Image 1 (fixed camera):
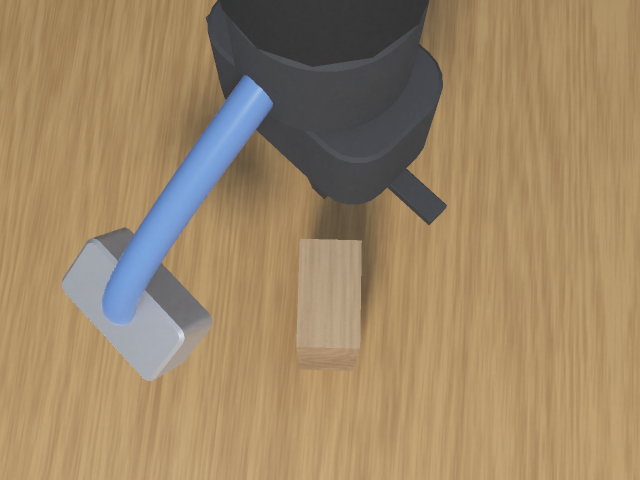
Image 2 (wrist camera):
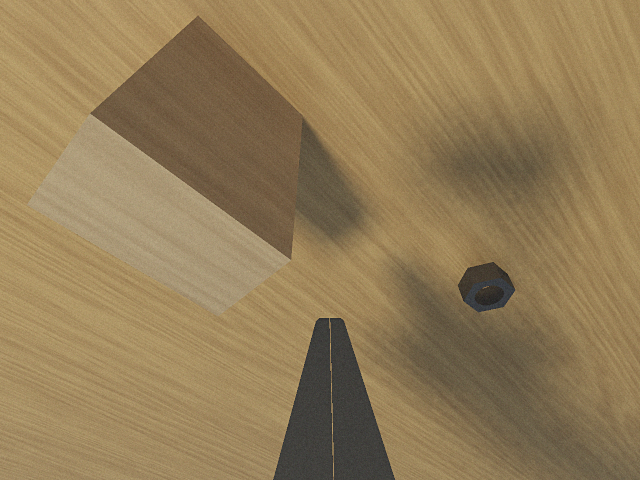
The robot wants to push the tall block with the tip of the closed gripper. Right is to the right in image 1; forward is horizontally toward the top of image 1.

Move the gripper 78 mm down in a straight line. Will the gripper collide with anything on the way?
No
